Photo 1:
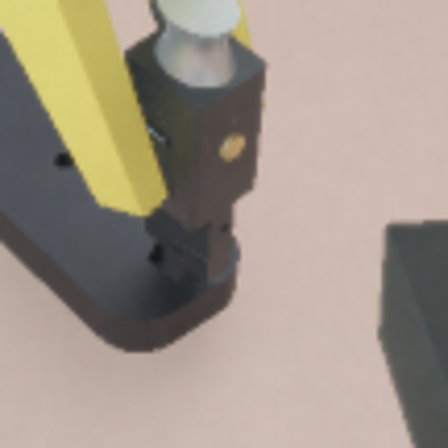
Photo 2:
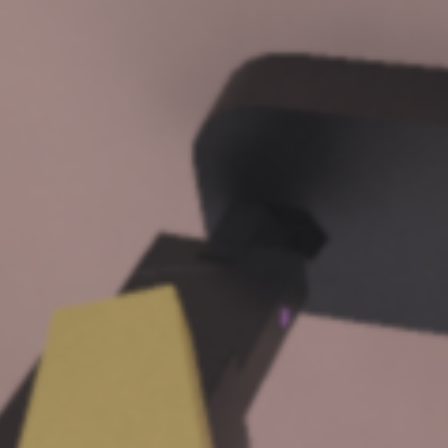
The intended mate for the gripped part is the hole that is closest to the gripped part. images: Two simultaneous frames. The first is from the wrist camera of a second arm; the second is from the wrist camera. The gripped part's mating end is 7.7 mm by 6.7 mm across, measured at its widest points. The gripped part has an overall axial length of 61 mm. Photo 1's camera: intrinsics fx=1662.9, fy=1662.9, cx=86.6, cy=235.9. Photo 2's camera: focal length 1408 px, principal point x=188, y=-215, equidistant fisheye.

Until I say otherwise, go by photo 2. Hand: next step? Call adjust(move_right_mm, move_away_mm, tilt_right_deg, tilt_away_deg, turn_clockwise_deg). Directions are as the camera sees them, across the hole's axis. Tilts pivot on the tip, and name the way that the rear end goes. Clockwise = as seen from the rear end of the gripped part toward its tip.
adjust(3.5, -1.4, 3, 3, 2)
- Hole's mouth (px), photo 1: x=171, y=256
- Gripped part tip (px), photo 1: x=185, y=268
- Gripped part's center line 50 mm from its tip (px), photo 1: x=195, y=61
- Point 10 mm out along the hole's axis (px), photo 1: x=175, y=217
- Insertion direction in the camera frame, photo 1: [-0.02, 0.66, 0.75]
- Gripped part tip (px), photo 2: x=253, y=229
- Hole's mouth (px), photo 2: x=289, y=232
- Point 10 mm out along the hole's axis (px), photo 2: x=256, y=302
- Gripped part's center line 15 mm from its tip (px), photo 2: x=195, y=326
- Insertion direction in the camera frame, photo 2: [0.36, -0.43, 0.83]
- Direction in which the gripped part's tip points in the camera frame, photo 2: [0.39, -0.37, 0.85]
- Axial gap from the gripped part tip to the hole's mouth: 0.4 mm
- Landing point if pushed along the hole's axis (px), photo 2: x=254, y=226
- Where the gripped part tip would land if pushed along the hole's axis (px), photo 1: x=185, y=270
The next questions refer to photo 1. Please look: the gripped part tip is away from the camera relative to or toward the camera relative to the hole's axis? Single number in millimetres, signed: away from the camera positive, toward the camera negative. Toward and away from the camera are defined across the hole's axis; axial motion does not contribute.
-2.7
